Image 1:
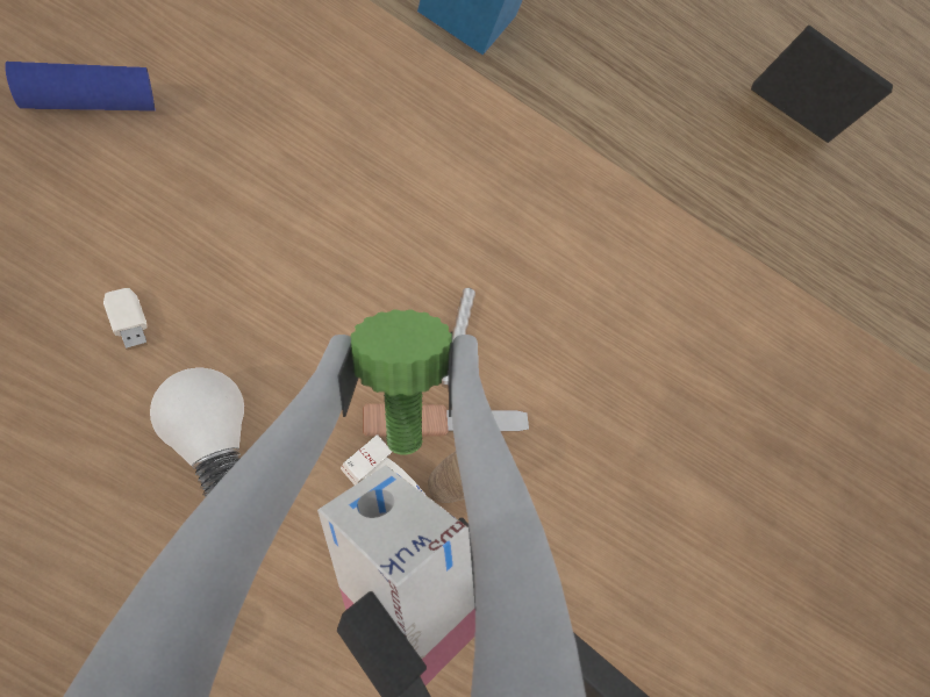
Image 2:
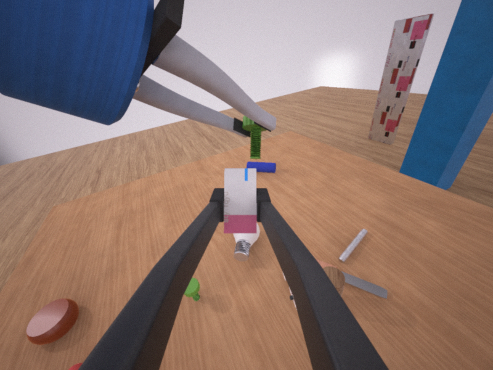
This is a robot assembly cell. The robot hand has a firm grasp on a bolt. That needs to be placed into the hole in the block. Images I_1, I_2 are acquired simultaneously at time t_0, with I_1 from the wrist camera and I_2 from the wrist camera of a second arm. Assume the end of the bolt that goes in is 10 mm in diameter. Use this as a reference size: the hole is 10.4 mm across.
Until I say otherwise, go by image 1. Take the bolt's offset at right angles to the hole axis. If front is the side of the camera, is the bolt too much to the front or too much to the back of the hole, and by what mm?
Too much to the back, 6.5 mm.
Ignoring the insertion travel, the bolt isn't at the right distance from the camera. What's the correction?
Bring it closer to the camera.
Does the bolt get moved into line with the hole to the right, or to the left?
left
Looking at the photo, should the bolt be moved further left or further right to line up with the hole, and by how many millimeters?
Further left, 10.6 mm
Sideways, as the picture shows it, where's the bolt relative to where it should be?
Too far right
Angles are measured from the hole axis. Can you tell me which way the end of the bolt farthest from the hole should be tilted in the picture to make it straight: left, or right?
Left
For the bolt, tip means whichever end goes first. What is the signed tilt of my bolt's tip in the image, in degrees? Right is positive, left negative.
-5°
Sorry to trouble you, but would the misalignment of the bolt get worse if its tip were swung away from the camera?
Yes
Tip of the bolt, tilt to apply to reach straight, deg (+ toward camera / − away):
5°
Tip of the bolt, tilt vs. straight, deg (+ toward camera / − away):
-5°
